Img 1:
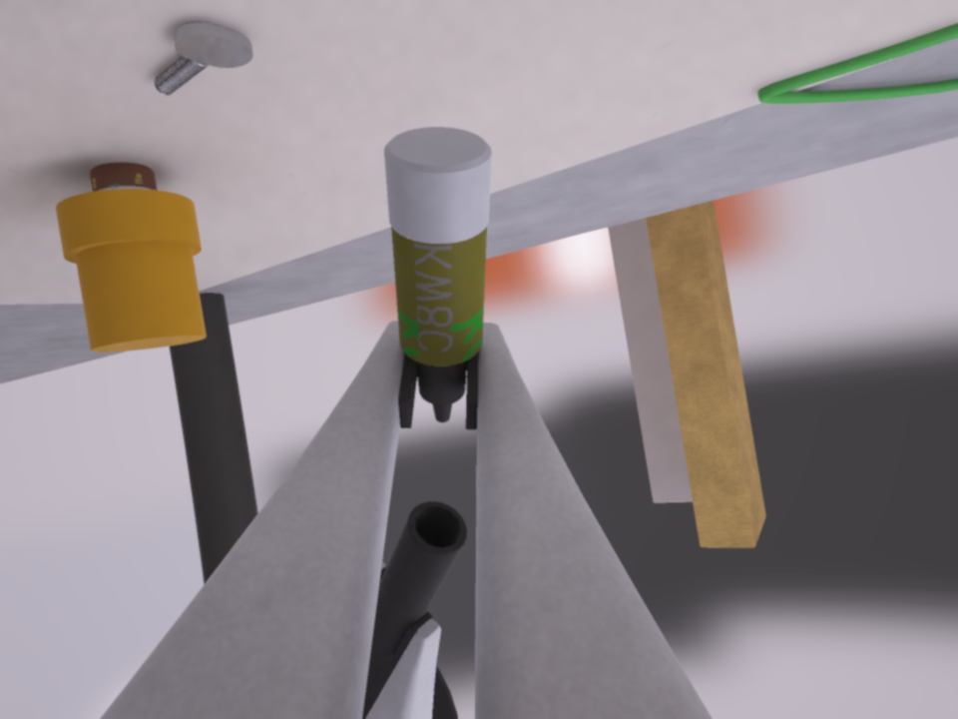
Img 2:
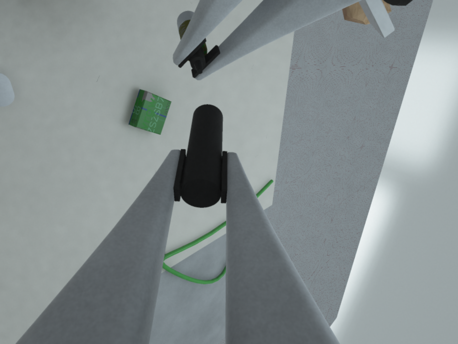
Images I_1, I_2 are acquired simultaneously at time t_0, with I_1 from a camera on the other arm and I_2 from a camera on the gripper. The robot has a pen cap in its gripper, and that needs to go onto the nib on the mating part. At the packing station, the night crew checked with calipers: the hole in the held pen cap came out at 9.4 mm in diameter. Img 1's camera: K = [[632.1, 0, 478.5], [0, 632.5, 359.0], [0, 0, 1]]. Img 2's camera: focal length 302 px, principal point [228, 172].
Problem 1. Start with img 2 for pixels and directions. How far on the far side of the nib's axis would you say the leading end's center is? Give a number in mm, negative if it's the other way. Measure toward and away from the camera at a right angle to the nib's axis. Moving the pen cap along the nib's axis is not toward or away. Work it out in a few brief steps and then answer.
Img 2: leading end at [208, 117], nib at [200, 71]
Img 1: leading end at [438, 526], nib at [442, 417]
Let g be the gap along the axis, d the offset away from img 2's camera, and s the offset to the right in img 2
s ≈ -1.1 mm
In img 2 it looks 17.8 mm out along the axis: 0.59 g + 0.81 d + 0.01 s = 17.8
In img 1 it looks 21.3 mm out along the axis: 0.7 g - 0.39 d + 0.61 s = 21.3
Solving: g = 31.0 mm, d = -0.6 mm
So: -0.6
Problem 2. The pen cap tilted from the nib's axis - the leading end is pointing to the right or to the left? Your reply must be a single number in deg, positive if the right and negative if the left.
9
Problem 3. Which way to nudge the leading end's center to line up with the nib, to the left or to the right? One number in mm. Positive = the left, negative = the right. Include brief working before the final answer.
Leading end at [208, 117], nib at [200, 71]
Gap along the axis ≈ 31.1 mm
Pushed straight on, it lands at [197, 70]
Its miss has a component of 2.4 px to the left
Scale that way ≈ 2.14 px/mm
Offset = 2.4 / 2.14 = 1.1 mm
So: -1.1
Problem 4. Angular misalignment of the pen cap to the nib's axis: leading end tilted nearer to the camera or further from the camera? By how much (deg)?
further, 14 degrees
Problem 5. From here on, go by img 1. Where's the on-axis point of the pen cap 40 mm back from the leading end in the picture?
[390, 622]
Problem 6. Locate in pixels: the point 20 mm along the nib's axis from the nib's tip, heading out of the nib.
[443, 493]
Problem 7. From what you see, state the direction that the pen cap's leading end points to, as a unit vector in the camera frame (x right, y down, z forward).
[0.32, -0.73, -0.61]
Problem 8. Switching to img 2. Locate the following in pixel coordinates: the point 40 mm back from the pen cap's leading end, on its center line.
[201, 185]
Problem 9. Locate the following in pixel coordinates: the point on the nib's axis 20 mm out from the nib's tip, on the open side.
[206, 100]
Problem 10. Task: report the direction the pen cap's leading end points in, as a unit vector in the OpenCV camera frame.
[0.00, -0.66, 0.75]
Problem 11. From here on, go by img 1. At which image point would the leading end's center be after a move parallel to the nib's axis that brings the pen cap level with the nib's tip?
[435, 415]
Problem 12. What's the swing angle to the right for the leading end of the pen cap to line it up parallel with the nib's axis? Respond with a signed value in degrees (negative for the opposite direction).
-17
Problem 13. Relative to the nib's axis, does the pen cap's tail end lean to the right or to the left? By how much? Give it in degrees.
left, 17 degrees
